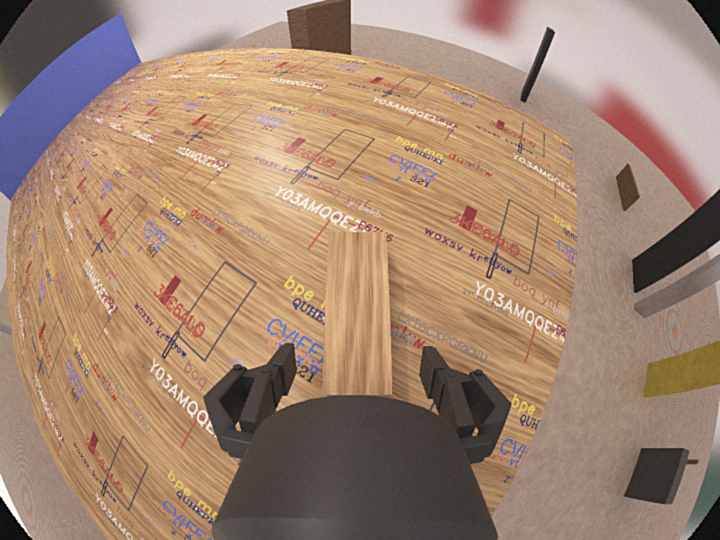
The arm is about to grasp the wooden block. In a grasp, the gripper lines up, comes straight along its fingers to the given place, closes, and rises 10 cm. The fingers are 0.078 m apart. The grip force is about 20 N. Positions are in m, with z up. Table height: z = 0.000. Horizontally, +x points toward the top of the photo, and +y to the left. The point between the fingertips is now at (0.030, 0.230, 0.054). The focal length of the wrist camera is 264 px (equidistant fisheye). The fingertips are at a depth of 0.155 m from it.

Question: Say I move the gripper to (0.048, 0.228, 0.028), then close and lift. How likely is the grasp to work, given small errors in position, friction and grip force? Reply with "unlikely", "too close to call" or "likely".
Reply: too close to call

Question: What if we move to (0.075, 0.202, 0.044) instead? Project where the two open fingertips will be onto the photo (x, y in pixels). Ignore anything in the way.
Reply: (341, 295) and (450, 297)

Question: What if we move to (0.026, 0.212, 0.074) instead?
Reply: (319, 363) and (459, 362)

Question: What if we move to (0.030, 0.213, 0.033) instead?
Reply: (326, 362) and (436, 362)

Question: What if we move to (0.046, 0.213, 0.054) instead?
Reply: (322, 335) and (444, 335)

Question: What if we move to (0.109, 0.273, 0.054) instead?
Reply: (249, 247) and (351, 248)

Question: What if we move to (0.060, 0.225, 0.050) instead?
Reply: (307, 313) and (424, 316)

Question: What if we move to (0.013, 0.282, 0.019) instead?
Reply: (240, 378) and (339, 388)

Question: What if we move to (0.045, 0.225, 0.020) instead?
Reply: (312, 343) and (415, 345)
